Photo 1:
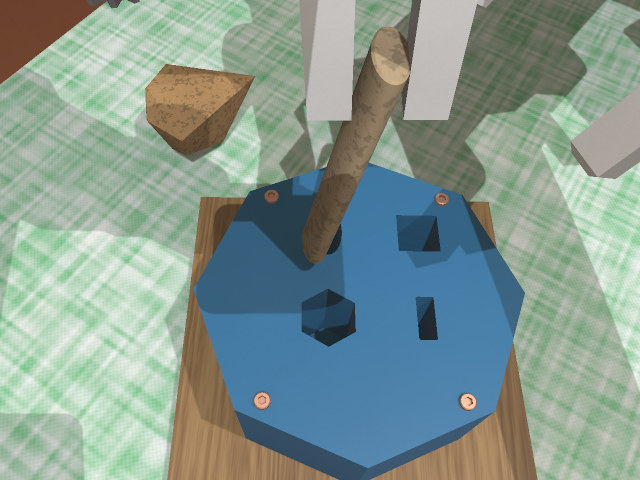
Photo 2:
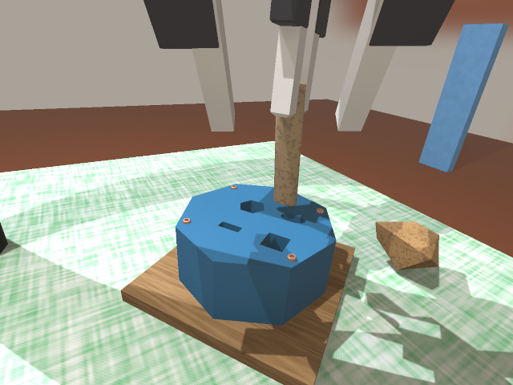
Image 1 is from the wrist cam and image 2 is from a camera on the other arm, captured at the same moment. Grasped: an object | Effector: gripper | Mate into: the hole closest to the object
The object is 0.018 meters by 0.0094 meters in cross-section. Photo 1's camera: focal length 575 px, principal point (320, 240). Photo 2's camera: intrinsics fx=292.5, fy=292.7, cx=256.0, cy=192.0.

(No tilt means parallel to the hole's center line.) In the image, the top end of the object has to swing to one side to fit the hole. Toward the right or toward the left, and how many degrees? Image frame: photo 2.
Toward the right, 2.9°

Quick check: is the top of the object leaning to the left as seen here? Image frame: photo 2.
Yes.

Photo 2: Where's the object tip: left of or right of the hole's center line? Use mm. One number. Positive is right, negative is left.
-7

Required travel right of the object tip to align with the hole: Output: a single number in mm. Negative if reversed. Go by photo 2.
7

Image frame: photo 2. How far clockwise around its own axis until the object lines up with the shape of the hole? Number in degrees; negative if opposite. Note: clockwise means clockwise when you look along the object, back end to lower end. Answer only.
-1.2

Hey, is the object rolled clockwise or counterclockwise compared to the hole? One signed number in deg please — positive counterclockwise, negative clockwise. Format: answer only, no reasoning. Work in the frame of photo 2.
-1.2

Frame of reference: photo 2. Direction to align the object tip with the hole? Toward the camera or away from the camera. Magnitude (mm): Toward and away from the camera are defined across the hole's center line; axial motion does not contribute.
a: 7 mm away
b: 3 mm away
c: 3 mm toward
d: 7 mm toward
d

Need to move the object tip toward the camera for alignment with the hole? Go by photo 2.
yes

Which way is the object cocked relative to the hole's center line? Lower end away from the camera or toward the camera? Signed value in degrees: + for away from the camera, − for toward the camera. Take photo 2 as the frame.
9.3

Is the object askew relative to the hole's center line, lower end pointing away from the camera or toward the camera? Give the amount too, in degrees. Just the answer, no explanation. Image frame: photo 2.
away, 9.3 deg
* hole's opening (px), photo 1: (327, 231)
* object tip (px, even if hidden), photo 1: (314, 241)
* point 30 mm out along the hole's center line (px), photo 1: (331, 184)
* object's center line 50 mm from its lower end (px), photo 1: (350, 154)
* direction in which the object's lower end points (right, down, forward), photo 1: [-0.20, 0.48, 0.85]
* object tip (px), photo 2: (284, 201)
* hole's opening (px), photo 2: (293, 218)
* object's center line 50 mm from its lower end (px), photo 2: (288, 140)
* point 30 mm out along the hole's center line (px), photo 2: (298, 181)
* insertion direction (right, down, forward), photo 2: [-0.06, 0.90, 0.44]
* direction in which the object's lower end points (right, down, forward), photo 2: [0.01, 0.82, 0.57]
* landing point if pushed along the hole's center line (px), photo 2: (283, 212)
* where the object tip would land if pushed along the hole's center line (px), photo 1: (314, 253)

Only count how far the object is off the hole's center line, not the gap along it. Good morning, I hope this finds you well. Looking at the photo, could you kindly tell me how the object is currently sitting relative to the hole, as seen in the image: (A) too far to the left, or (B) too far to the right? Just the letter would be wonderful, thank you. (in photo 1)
A

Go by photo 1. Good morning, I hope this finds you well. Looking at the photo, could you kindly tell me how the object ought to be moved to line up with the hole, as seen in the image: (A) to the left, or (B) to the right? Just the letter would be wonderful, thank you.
B

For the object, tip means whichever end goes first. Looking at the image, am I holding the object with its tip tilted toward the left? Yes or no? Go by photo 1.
Yes

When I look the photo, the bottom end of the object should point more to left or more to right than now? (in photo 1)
right
